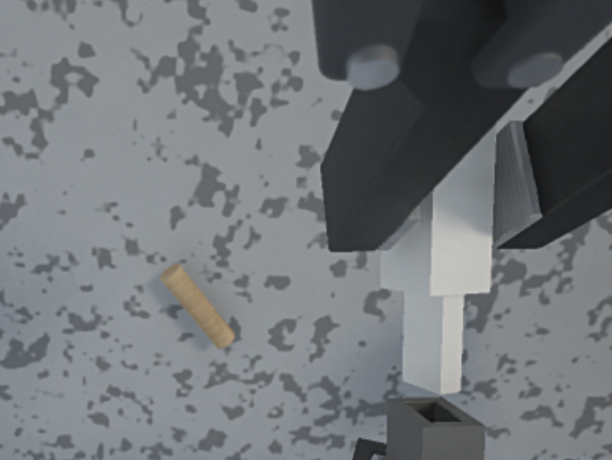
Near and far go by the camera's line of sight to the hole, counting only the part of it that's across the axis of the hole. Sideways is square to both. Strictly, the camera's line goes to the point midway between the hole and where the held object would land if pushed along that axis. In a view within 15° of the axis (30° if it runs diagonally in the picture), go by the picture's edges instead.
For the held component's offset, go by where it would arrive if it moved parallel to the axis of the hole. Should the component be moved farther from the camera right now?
No

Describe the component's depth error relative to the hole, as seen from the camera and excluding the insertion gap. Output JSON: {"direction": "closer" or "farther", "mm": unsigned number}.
{"direction": "farther", "mm": 5.3}

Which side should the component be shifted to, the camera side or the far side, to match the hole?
The camera side, 5.3 mm.
